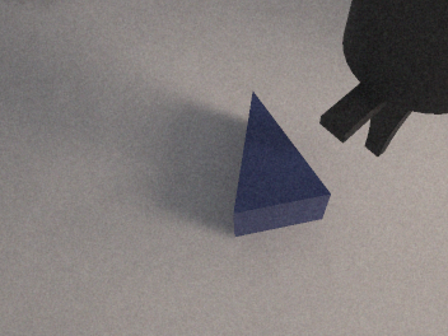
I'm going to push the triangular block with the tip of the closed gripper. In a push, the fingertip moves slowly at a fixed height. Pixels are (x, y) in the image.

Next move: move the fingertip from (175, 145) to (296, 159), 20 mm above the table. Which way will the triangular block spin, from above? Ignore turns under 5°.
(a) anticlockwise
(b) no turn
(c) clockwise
c
